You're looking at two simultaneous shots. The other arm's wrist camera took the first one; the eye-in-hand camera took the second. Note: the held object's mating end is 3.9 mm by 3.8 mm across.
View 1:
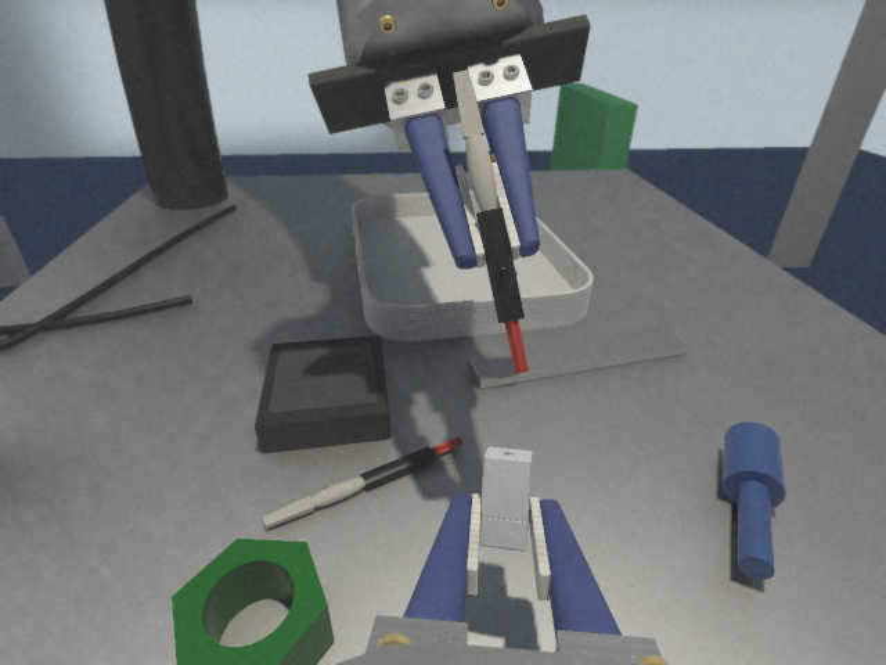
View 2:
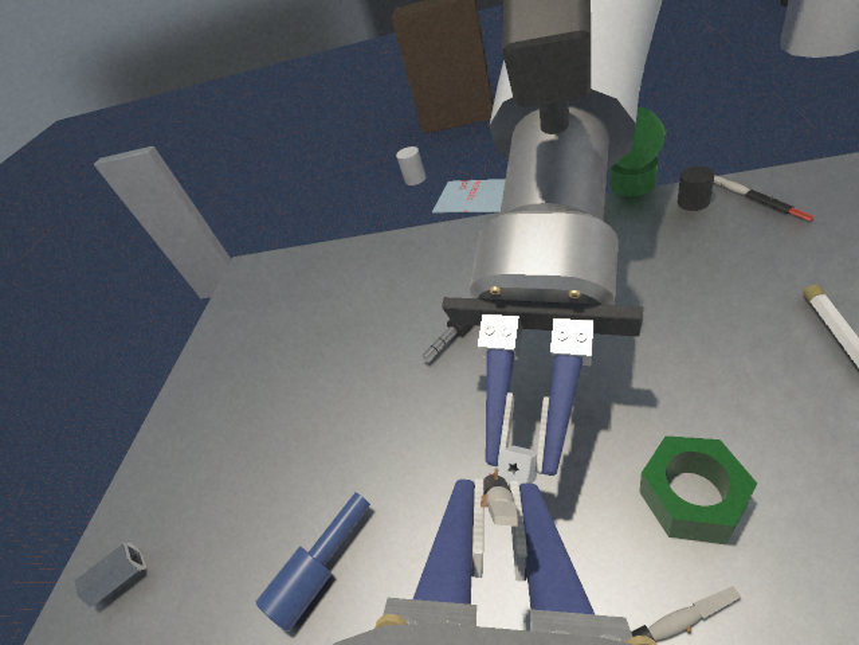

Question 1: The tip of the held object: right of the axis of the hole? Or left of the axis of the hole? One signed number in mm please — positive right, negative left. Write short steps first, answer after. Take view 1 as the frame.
Tip at (522, 372), hole at (508, 453)
Gap along the axis ≈ 22.4 mm
Pushed straight in, it lands at (518, 453)
Its miss has a component of 9.3 px right
Scale that way ≈ 3.65 px/mm
Offset = 9.3 / 3.65 = 2.5 mm
Answer: 2.5
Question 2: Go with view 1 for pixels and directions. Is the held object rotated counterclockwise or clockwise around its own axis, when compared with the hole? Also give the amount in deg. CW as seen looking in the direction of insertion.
Hard to tell from this view: somewhere between 2° clockwise and 29° counterclockwise. I'd look again from closer, or from another side.
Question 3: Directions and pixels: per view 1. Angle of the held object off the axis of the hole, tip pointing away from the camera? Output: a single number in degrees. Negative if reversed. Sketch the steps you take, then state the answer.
If it were straight, the held object would be seen about 86° from end-on
It's seen about 82° from end-on
Its tail end leans 86 - 82 = 4° toward the camera, so its tip points away from the camera
Answer: 4
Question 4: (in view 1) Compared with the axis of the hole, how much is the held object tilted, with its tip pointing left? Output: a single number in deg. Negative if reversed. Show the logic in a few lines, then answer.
Tip at (522, 372)
50 mm back along its center line: (486, 195)
If it were straight, that would be at (531, 193)
The difference has a component of 45.3 px left
At about 3.62 px/mm, that's 45.3 / 3.62 = 12.5 mm
Its tail end leans asin(12.5 / 50) = 14° that way, so its tip points right
Answer: -14
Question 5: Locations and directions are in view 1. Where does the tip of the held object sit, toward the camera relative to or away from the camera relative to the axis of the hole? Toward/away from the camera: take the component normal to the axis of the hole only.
away
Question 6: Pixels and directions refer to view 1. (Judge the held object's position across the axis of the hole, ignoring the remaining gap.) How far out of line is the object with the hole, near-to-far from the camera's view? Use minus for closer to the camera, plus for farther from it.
+1.2 mm
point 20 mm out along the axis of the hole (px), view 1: (512, 380)
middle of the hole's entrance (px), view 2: (513, 468)
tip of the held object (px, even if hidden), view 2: (493, 477)
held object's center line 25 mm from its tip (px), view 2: (495, 485)
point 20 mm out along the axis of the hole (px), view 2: (502, 474)
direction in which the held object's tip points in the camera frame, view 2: [0.09, 0.22, 0.97]
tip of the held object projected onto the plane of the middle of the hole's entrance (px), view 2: (506, 470)
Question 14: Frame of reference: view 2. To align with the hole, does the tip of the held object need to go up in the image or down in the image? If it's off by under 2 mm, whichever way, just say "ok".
ok
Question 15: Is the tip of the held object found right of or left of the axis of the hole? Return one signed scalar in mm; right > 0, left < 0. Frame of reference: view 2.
-2.7
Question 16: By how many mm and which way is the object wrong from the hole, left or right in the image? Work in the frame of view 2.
2.7 mm left
